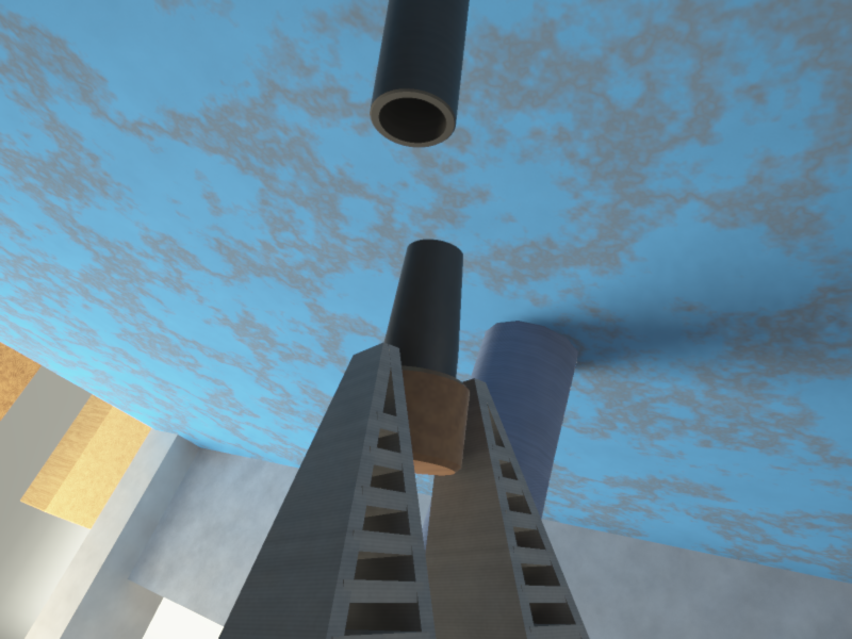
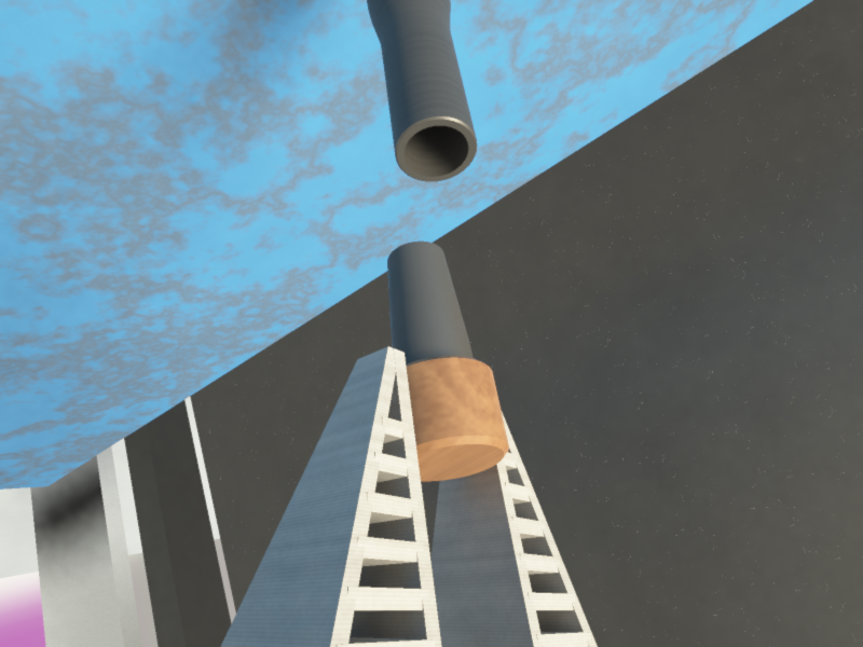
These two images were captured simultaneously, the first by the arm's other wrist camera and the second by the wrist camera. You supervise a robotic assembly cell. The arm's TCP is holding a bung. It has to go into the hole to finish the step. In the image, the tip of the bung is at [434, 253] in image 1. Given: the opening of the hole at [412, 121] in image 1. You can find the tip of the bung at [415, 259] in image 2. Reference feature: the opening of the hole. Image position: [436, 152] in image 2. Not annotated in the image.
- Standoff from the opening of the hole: 30.9 mm
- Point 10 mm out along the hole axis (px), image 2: [442, 183]
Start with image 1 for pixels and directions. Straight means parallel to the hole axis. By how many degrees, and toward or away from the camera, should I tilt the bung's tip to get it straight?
2 degrees, toward the camera.
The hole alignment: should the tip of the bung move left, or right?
Left
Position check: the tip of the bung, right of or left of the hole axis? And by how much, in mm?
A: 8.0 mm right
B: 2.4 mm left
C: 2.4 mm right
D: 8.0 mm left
A
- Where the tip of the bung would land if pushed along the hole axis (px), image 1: [449, 126]
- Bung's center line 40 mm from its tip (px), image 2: [448, 453]
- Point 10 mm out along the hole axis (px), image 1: [407, 160]
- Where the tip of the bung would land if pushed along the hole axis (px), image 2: [401, 153]
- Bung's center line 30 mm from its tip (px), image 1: [413, 399]
